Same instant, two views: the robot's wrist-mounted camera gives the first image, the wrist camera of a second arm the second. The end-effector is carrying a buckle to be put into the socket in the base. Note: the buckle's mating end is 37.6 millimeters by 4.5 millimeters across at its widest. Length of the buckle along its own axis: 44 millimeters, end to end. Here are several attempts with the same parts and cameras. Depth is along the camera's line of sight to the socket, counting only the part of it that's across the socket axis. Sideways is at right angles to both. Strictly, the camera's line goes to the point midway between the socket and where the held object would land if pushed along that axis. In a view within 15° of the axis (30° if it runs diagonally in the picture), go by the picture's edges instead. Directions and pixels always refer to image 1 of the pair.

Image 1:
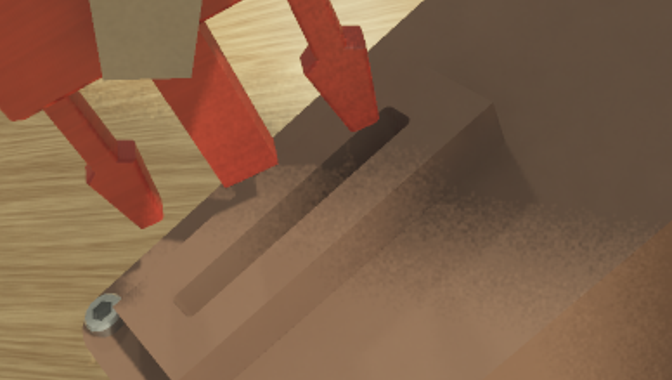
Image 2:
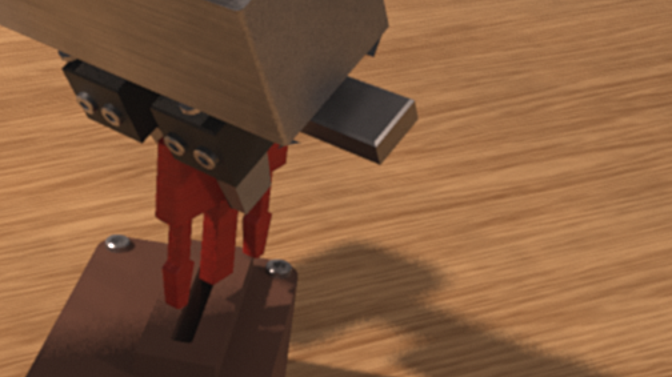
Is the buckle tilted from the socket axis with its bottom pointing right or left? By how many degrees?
0 deg
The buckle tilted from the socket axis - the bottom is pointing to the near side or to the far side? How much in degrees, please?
0 deg
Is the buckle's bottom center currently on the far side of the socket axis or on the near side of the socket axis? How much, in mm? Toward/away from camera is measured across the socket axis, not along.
4 mm to the far side
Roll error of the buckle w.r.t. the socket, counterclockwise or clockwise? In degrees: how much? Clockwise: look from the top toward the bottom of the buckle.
27 deg clockwise
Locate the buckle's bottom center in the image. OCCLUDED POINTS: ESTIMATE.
(250, 166)
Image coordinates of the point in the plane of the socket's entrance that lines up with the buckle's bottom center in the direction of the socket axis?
(271, 199)
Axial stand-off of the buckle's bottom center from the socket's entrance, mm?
7 mm

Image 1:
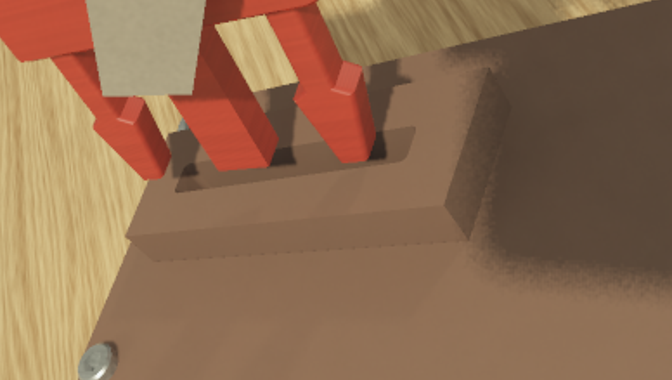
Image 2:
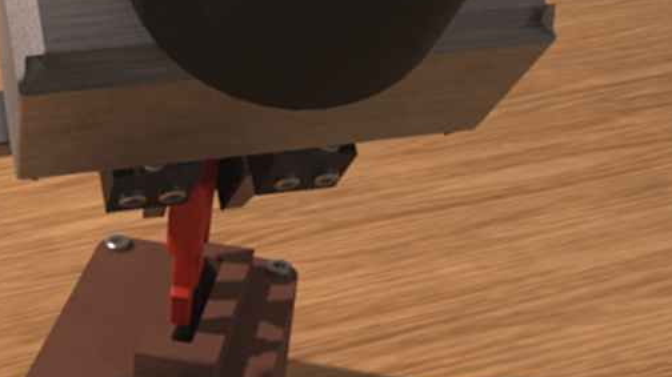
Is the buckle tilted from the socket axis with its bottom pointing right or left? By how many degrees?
7 deg left
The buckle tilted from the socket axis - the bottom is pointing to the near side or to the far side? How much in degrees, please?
5 deg to the far side
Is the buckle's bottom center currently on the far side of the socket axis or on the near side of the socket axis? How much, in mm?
1 mm to the near side
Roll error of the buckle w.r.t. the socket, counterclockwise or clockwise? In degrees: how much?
4 deg counterclockwise
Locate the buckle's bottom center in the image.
(250, 157)
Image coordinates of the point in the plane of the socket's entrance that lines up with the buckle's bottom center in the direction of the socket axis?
(269, 179)
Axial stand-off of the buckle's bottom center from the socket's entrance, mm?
5 mm

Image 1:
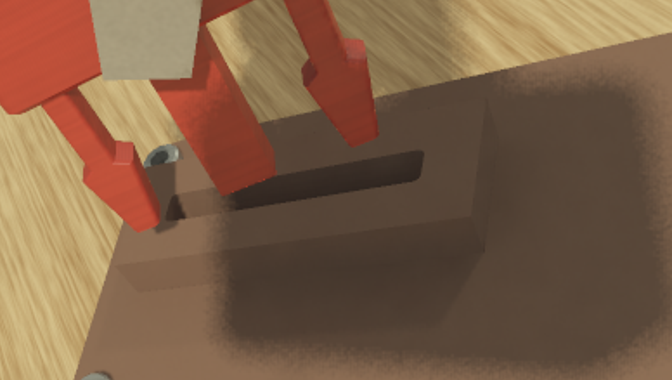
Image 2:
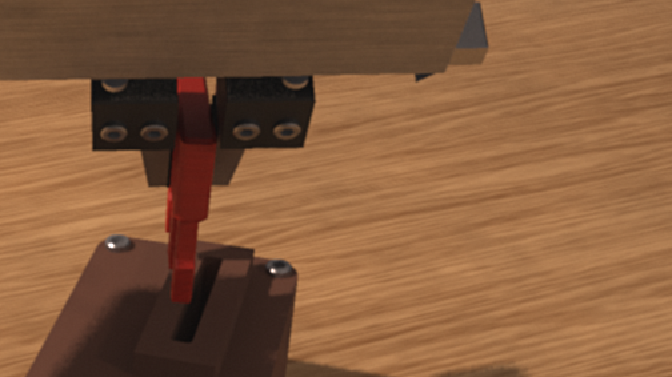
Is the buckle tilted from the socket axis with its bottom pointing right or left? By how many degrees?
1 deg left
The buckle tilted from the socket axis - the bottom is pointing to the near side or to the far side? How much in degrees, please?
2 deg to the near side
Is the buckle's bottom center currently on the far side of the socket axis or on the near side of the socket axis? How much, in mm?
5 mm to the near side
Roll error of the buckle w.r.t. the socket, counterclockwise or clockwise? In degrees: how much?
16 deg counterclockwise
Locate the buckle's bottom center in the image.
(249, 176)
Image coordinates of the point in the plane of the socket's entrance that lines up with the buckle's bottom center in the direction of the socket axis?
(277, 221)
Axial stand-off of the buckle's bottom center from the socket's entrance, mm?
9 mm

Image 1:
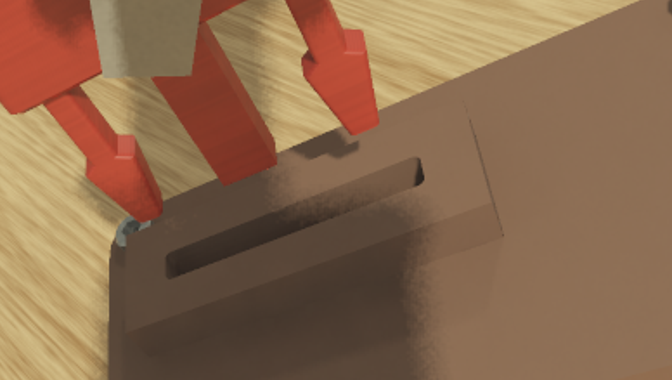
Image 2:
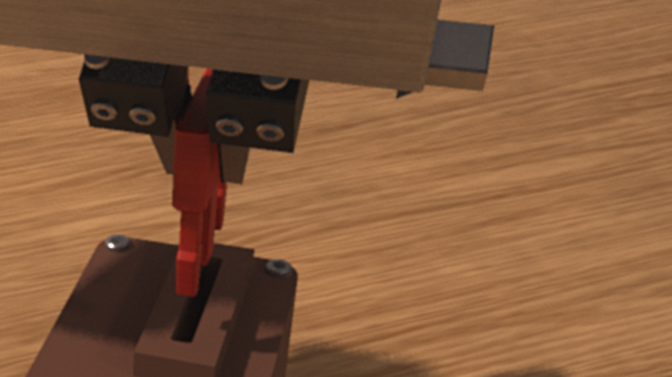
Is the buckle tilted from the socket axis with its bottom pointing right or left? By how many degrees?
0 deg
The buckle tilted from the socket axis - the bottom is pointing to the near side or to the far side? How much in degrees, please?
0 deg
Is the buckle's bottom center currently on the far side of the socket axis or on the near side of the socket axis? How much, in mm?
0 mm
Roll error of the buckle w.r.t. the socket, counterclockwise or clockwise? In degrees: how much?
0 deg
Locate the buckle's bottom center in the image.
(250, 165)
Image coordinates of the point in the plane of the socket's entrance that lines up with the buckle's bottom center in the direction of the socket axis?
(285, 221)
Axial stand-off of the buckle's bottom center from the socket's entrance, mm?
12 mm

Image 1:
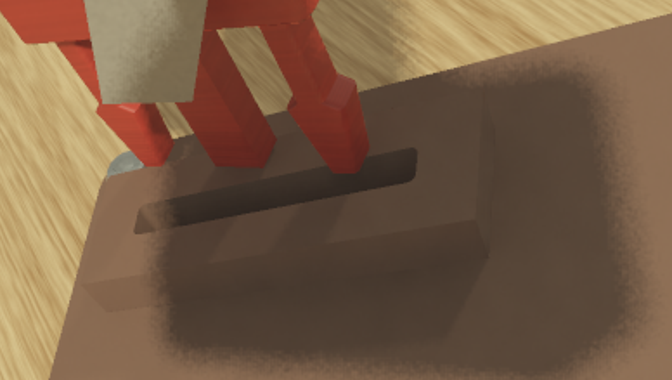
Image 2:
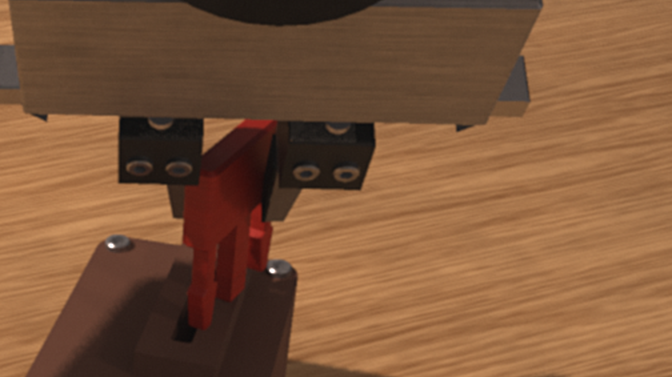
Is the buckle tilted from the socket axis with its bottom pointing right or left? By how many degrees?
0 deg
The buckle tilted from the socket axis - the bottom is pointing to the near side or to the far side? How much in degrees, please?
0 deg
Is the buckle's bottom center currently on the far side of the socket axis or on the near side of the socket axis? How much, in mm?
8 mm to the far side
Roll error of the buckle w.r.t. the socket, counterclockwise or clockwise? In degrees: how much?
17 deg clockwise
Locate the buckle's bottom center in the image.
(247, 155)
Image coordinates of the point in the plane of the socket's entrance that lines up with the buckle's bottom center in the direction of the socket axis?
(247, 156)
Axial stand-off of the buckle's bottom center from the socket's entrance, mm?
0 mm

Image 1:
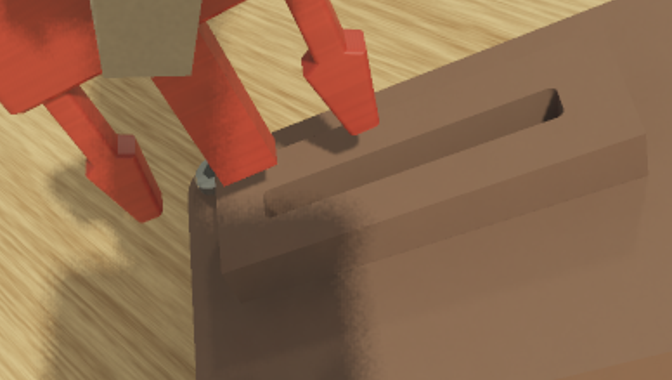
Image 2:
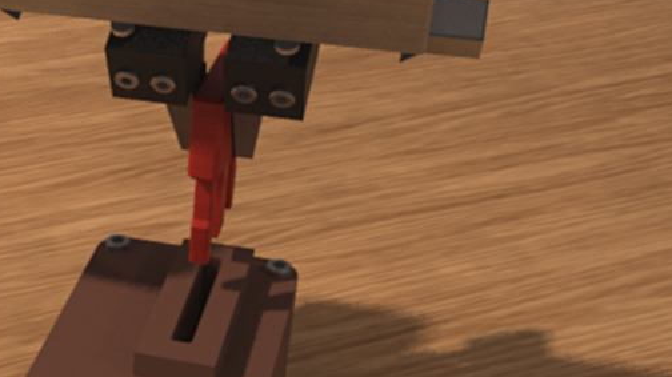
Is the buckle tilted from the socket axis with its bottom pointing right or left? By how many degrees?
3 deg right
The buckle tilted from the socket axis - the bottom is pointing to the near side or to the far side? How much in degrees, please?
1 deg to the near side
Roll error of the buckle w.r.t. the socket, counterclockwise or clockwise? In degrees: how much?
0 deg
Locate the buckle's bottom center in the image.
(250, 165)
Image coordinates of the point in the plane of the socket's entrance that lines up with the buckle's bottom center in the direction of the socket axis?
(273, 206)
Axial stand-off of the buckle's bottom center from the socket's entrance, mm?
8 mm
